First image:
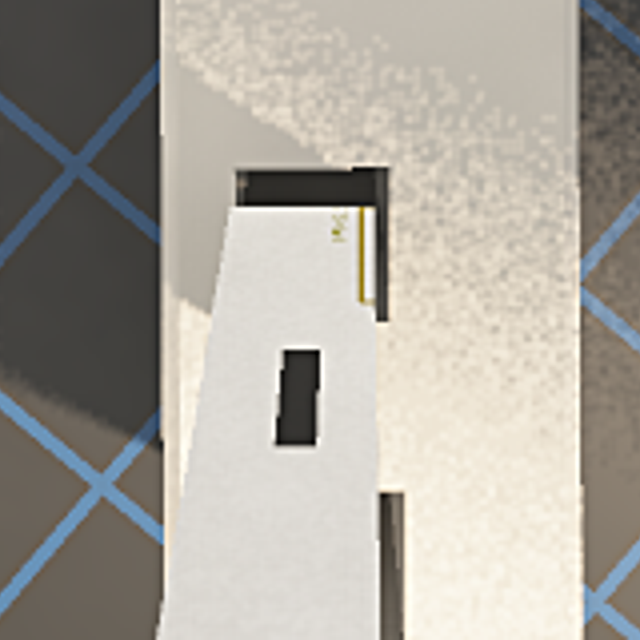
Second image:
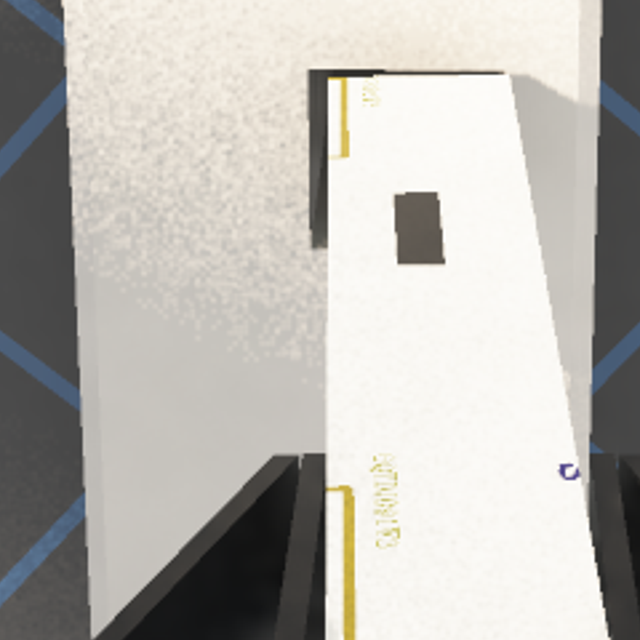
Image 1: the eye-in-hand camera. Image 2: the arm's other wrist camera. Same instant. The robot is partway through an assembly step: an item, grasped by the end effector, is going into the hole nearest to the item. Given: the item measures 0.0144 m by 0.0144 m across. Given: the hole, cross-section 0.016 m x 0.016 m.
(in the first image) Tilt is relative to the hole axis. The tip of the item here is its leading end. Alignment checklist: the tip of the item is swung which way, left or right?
right
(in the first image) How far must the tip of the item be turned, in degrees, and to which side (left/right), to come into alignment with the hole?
3 degrees, left
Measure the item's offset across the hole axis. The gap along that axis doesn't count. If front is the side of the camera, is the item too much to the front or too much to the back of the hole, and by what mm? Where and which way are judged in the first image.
Too much to the back, 1 mm.
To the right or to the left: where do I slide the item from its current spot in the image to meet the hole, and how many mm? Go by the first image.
To the right, 1 mm
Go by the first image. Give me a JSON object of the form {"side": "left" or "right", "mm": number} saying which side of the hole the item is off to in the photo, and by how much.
{"side": "left", "mm": 1}
